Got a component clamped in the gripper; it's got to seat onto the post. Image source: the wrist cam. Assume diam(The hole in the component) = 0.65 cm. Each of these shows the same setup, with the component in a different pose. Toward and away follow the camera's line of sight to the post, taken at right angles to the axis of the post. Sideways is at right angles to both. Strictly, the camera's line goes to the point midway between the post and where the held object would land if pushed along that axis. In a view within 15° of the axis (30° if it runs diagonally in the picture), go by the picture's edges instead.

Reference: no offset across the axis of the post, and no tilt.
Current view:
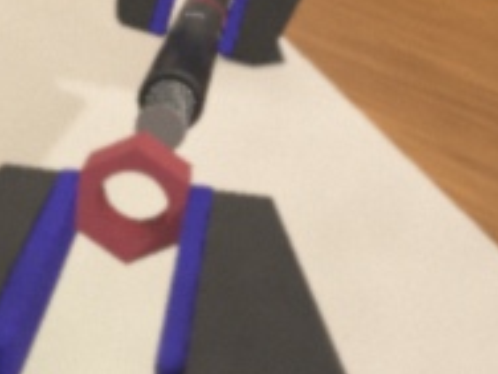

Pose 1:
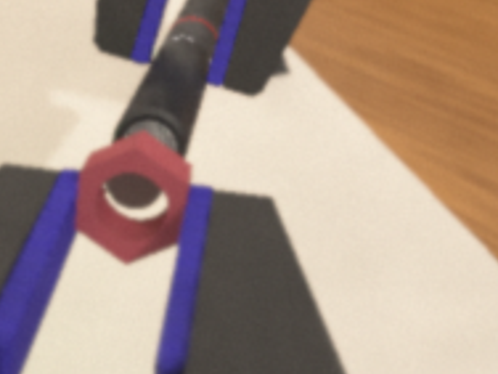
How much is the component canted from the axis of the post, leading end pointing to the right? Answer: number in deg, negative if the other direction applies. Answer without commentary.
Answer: 0
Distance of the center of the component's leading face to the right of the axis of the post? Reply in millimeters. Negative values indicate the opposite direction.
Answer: 0.6
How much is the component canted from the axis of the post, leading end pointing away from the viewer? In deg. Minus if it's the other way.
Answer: 0
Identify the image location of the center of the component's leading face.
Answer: (139,185)
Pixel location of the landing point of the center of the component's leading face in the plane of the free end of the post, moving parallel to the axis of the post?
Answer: (143,174)

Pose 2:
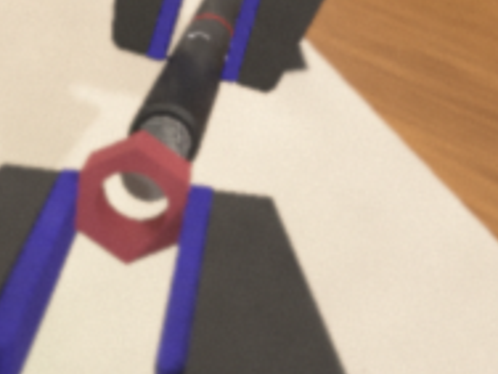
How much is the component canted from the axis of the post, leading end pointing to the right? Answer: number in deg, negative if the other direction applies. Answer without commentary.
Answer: -2
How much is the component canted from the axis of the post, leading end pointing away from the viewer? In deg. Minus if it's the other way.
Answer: 1
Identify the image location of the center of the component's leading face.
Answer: (139,185)
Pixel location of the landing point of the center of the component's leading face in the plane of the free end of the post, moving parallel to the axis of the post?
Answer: (149,162)

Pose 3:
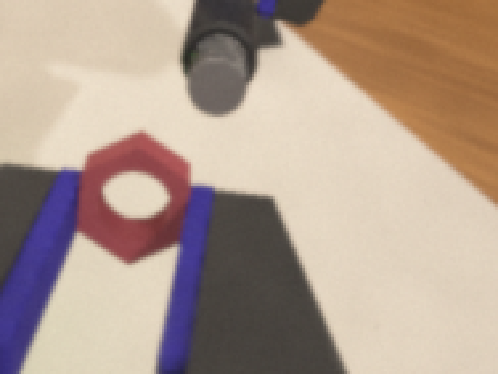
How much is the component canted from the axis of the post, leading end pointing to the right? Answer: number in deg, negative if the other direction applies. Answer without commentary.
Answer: -3
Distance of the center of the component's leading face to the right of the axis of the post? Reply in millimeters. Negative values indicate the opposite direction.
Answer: -5.6
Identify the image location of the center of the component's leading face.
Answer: (137,185)
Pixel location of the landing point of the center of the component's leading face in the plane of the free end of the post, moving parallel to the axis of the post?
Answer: (141,169)

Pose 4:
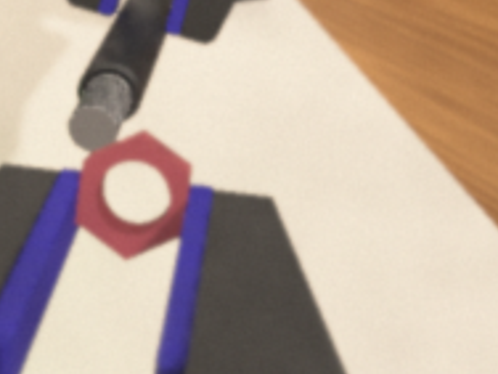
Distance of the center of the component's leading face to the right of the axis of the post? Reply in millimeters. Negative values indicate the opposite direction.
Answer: 6.6
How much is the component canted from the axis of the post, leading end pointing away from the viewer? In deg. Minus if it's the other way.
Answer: 17
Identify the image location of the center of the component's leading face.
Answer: (138,187)
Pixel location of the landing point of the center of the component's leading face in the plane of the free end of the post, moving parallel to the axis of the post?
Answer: (163,110)

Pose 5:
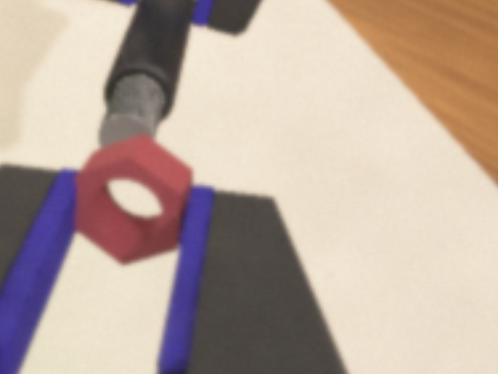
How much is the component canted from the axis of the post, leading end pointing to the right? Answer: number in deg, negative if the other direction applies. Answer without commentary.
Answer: 8
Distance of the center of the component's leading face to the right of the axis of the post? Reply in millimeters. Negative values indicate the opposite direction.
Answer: 2.7
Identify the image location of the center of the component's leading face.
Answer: (141,185)
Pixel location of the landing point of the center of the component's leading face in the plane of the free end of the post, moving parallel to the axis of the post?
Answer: (153,138)

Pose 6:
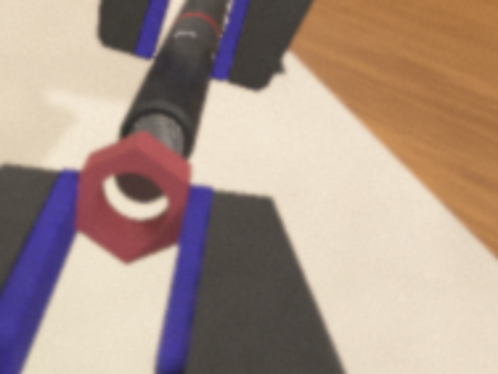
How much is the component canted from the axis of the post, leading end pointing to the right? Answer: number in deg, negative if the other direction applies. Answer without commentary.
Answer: 0
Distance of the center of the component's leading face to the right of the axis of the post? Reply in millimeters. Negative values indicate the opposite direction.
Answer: 0.0
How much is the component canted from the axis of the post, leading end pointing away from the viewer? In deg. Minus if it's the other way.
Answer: 0
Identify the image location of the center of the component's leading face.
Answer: (139,185)
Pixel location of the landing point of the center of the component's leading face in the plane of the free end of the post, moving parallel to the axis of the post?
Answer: (142,177)

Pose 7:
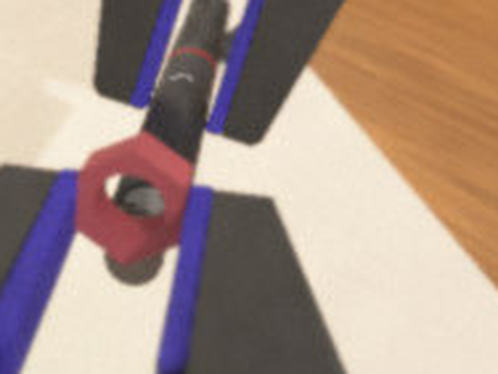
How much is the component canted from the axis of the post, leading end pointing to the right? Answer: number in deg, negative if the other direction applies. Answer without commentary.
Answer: 3
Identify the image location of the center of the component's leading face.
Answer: (140,185)
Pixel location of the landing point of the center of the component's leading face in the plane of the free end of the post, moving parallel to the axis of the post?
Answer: (141,181)
